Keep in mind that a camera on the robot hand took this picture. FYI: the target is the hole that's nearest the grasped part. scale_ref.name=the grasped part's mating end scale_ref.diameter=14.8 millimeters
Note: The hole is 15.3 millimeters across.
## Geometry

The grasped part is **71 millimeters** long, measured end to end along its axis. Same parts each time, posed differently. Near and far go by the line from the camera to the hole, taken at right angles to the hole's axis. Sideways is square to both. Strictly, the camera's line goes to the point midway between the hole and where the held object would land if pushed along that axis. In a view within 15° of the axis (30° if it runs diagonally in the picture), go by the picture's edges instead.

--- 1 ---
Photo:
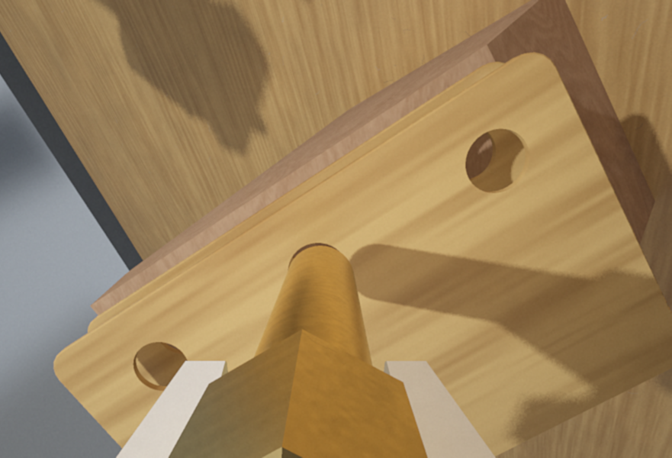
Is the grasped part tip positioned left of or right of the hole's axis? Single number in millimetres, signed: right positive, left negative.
0.6
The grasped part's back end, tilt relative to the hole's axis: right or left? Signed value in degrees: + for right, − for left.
-3
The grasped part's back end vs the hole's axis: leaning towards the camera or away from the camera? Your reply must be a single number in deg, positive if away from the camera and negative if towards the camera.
-7
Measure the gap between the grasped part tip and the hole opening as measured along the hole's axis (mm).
14.9

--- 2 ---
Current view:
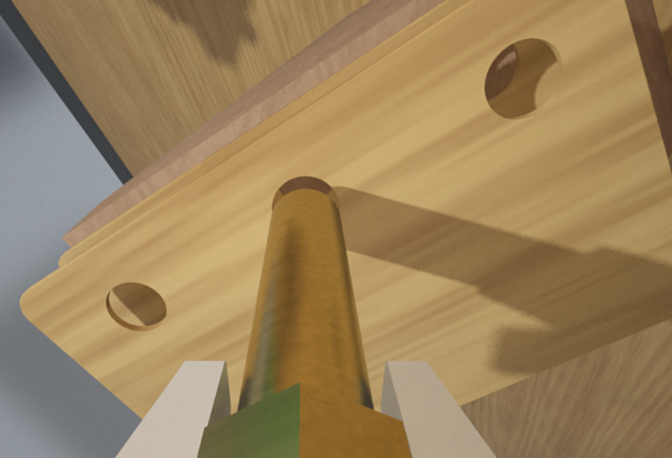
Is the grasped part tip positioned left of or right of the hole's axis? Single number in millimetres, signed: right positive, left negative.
0.0
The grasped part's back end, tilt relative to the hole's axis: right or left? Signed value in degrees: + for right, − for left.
0
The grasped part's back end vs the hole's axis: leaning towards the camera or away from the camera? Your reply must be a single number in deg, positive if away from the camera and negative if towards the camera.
0
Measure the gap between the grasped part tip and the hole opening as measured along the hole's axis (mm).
7.1

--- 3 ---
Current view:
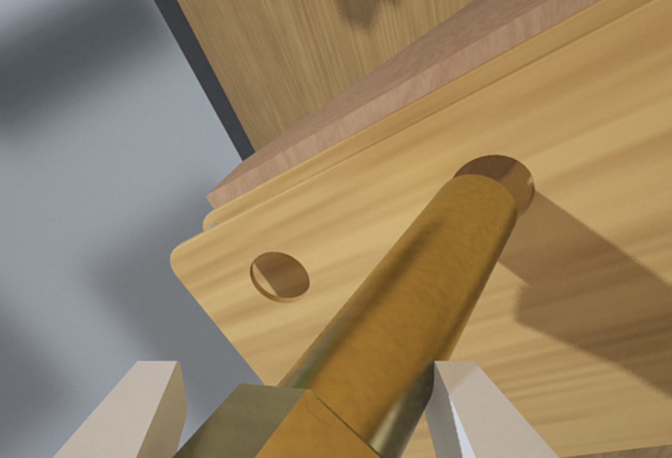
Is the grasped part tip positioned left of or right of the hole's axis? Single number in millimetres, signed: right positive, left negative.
-3.4
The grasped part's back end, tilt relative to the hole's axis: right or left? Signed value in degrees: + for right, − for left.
-21
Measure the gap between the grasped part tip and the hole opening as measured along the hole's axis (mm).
3.5

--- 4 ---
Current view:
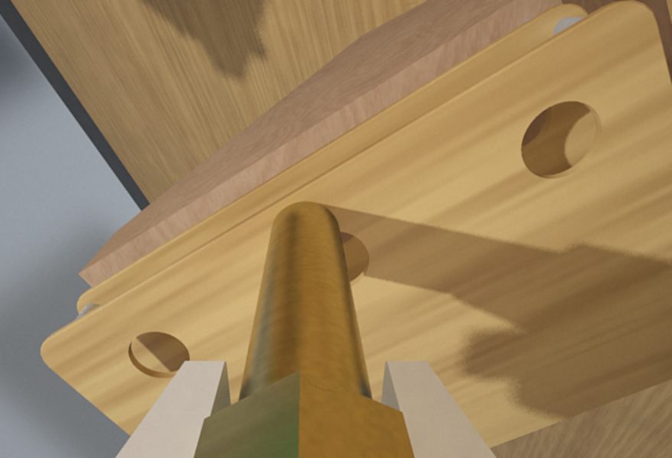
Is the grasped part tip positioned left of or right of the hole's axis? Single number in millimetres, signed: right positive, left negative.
-6.0
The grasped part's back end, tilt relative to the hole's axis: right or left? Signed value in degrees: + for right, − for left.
0
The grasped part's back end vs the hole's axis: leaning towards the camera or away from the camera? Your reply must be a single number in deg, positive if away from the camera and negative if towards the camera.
-4
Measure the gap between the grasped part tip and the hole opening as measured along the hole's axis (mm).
0.6

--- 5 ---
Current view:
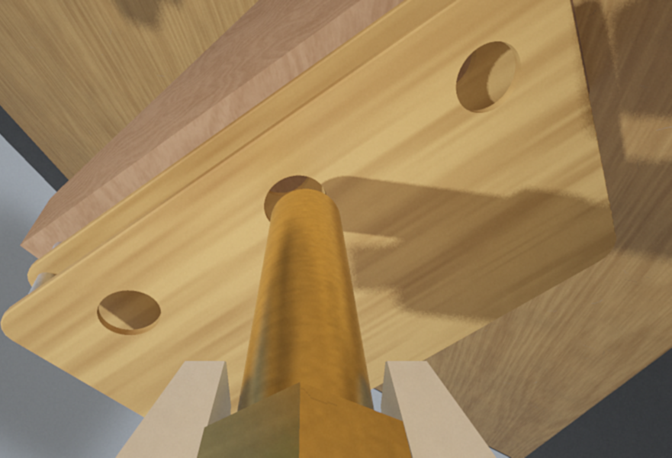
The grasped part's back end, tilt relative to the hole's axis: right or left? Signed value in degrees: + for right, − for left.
-9
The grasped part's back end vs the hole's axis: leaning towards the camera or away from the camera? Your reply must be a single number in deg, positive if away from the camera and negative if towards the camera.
-9
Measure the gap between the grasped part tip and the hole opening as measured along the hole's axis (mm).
12.0

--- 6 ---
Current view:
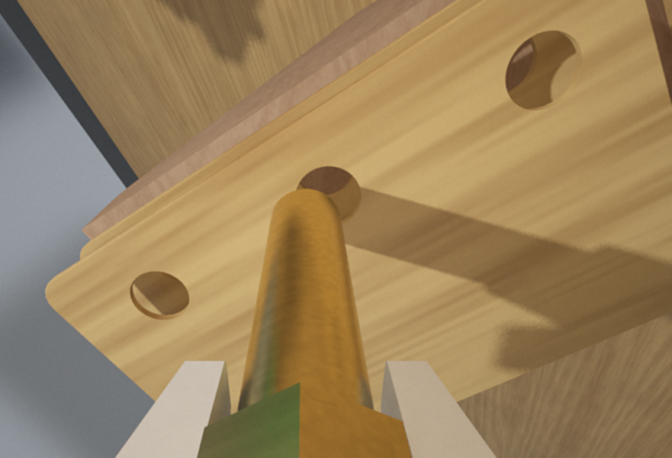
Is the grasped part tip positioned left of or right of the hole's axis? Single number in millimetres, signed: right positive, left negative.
-5.2
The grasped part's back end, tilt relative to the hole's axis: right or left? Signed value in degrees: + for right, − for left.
0
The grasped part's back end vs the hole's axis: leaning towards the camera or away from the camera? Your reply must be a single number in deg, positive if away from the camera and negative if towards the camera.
0
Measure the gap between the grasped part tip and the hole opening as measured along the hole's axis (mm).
10.2

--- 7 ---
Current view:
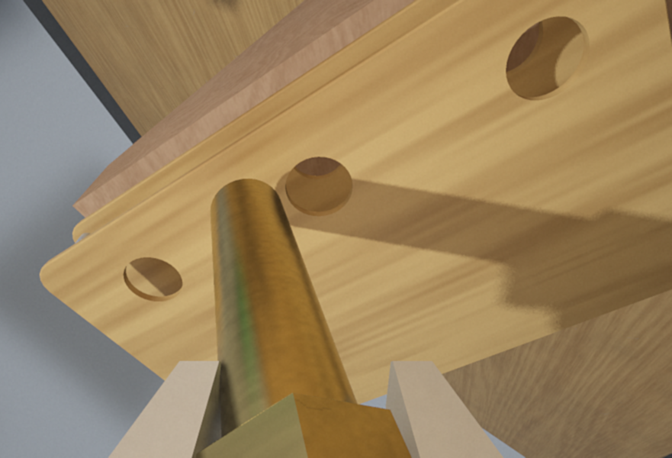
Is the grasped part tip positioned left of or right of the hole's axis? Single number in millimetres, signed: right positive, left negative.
-15.0
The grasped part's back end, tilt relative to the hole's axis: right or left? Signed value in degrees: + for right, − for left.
12
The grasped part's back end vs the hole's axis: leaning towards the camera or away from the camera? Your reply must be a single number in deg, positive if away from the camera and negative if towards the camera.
-5
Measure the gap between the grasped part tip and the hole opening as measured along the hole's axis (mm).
10.7

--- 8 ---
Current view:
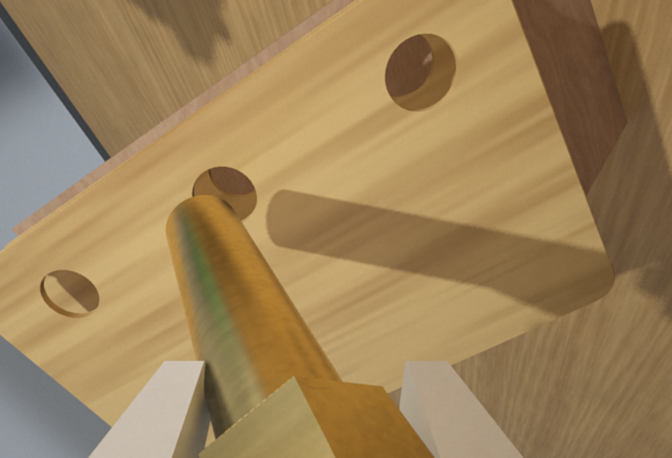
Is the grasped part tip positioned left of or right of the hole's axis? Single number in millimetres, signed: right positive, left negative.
-1.3
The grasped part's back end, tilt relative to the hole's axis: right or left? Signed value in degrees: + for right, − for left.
19
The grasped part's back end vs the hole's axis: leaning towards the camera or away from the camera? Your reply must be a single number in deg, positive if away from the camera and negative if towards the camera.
-11
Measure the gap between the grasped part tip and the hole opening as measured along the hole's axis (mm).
15.0
